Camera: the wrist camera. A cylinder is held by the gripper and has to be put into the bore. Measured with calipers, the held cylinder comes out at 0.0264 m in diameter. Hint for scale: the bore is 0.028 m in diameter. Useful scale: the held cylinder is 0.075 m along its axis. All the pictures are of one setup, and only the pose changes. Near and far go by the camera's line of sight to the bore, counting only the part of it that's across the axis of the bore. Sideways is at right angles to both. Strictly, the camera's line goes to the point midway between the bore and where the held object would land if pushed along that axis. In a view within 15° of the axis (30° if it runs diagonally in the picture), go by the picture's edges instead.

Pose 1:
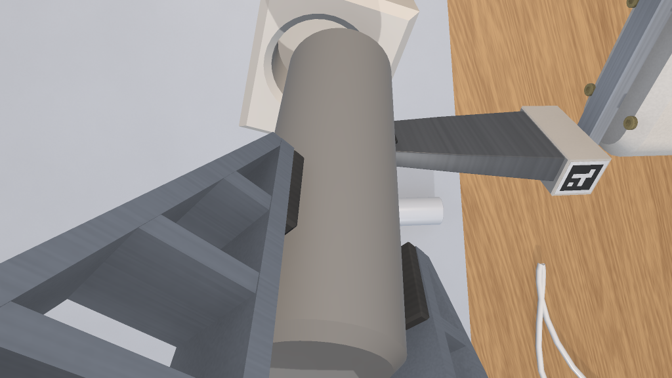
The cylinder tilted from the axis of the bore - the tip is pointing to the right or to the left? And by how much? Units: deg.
Right, 2.6°

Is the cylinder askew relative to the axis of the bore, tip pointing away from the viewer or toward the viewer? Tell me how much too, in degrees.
Toward, 11.2°

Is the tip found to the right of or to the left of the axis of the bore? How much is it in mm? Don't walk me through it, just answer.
Right, 5.8 mm
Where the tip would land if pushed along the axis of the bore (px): (339,55)
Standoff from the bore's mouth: 11.1 mm

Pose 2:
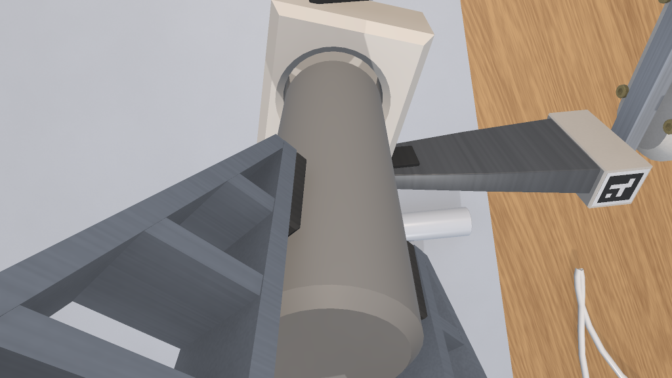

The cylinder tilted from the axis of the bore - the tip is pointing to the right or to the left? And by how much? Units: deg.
0.0°

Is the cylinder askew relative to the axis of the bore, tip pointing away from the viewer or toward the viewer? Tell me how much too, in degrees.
0.0°

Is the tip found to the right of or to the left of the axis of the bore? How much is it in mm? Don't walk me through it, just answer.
0.0 mm
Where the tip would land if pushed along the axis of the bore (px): (333,103)
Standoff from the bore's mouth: 0.2 mm

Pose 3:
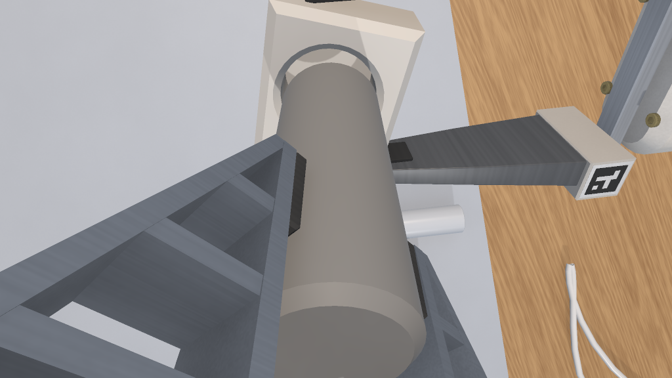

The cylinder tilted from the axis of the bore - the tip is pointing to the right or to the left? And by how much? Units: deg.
Right, 0.2°

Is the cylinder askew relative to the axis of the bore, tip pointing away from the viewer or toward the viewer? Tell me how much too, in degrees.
Toward, 0.1°

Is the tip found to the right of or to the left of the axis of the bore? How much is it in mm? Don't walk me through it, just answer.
Right, 0.5 mm
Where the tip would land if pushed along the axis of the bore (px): (330,98)
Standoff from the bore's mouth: 4.8 mm

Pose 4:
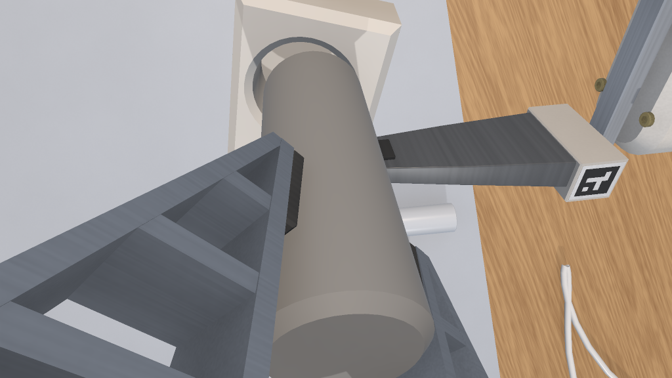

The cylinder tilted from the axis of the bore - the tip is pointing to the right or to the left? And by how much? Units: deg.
Left, 6.2°

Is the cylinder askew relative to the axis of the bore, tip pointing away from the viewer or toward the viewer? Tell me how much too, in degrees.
Toward, 1.8°

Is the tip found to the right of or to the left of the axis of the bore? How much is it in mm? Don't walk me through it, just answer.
Right, 2.8 mm
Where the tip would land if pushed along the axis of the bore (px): (312,92)
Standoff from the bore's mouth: 1.4 mm

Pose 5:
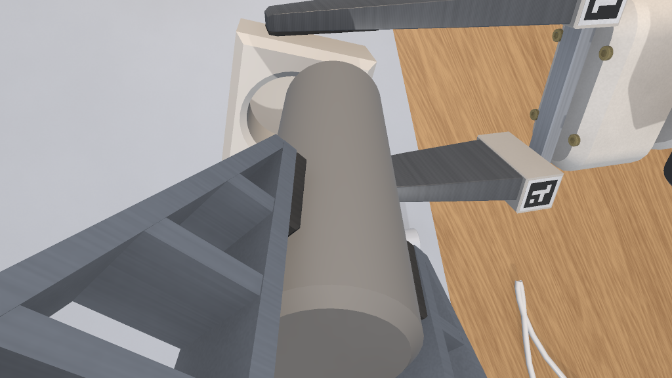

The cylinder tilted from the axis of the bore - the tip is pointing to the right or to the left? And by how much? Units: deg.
Right, 7.9°

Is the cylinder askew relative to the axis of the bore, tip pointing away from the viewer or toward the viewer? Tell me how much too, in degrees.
Toward, 5.2°

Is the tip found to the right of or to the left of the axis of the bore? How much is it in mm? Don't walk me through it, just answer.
Right, 12.9 mm
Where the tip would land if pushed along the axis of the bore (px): (328,89)
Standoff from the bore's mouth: 12.1 mm

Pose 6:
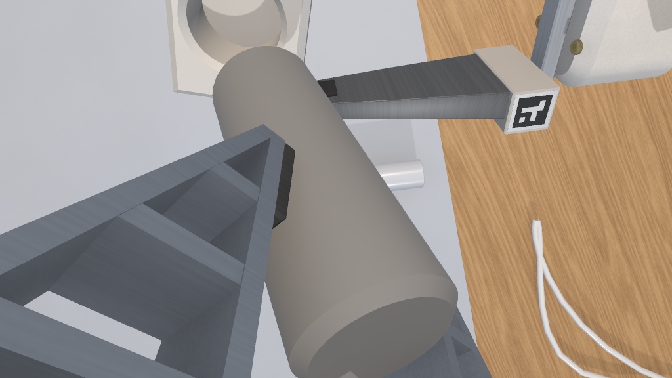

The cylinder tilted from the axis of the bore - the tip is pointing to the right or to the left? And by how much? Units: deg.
Left, 19.9°

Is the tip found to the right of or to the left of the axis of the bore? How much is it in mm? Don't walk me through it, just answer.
Right, 14.5 mm
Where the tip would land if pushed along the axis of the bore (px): (274,55)
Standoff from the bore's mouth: 24.3 mm

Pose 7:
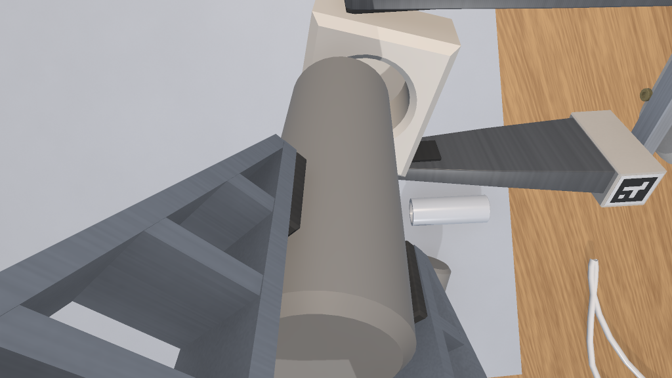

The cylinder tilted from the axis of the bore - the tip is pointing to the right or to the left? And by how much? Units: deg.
Left, 1.5°

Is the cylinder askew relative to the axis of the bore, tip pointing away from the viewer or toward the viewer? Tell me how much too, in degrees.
Away, 2.4°

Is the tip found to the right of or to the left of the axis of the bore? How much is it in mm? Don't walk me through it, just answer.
Left, 6.7 mm
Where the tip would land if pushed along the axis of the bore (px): (342,82)
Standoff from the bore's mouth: 9.6 mm

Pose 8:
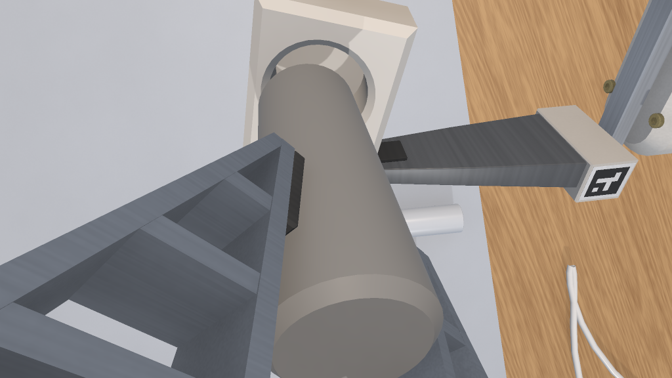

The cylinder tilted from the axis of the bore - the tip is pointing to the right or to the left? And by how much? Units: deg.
Left, 8.0°

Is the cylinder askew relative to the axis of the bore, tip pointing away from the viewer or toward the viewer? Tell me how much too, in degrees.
Away, 2.4°

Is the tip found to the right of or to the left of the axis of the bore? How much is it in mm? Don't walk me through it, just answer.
Left, 3.0 mm
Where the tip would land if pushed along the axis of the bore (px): (306,103)
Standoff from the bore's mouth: 2.5 mm
